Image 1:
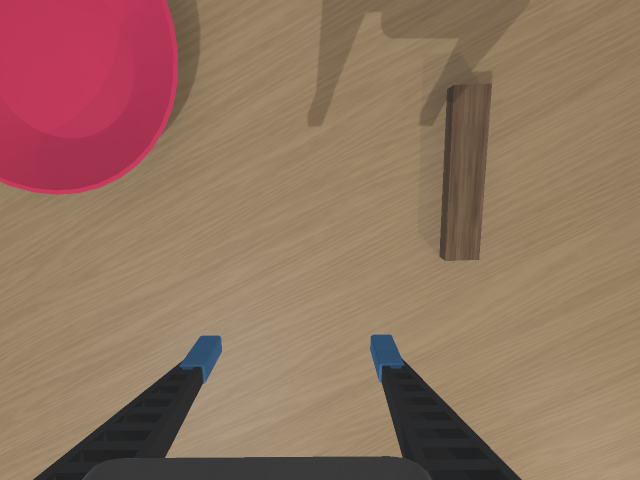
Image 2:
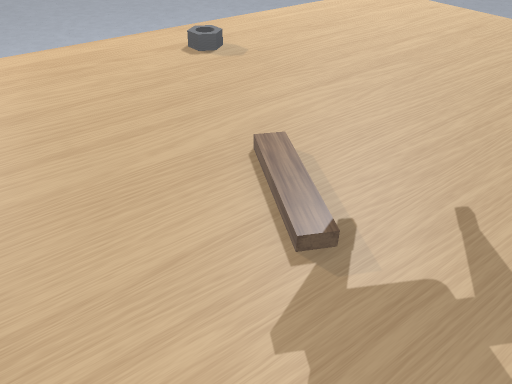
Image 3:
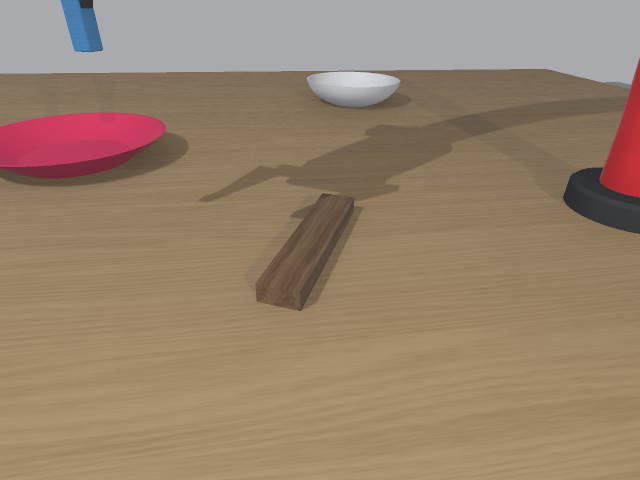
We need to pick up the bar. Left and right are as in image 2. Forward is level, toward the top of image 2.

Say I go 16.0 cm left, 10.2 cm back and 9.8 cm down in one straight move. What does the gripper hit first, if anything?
Nothing
